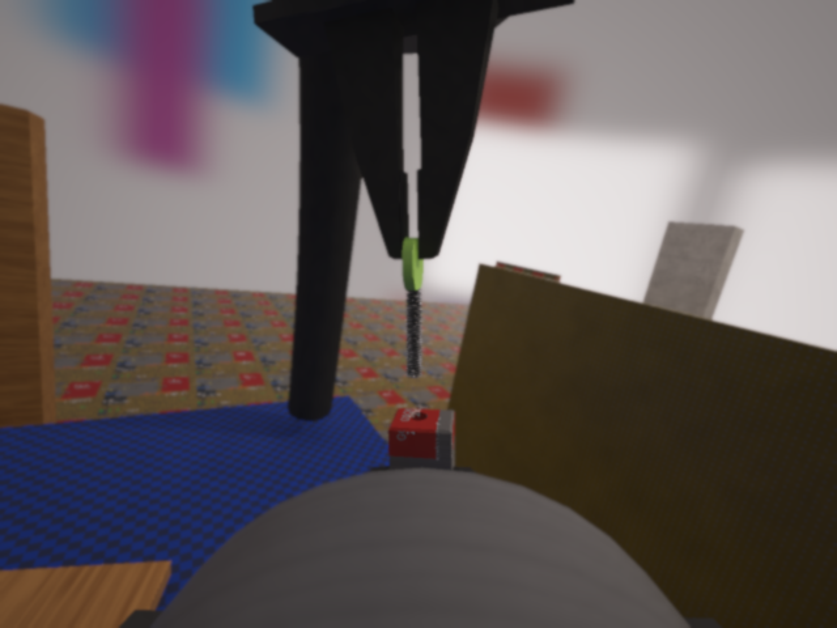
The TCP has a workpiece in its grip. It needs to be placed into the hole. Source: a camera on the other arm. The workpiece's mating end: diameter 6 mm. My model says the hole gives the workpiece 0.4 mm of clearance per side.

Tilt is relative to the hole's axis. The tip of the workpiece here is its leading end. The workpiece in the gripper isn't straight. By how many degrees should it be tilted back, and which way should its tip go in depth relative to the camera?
3°, tip away from the camera
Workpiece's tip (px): (414, 375)
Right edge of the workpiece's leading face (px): (422, 375)
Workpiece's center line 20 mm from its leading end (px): (414, 320)
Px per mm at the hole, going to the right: 2.7
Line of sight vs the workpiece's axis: 73 deg
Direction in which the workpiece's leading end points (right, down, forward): [0.00, 0.99, 0.14]
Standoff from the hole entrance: 16 mm
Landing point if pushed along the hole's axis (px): (415, 418)
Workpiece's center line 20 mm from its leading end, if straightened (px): (413, 320)
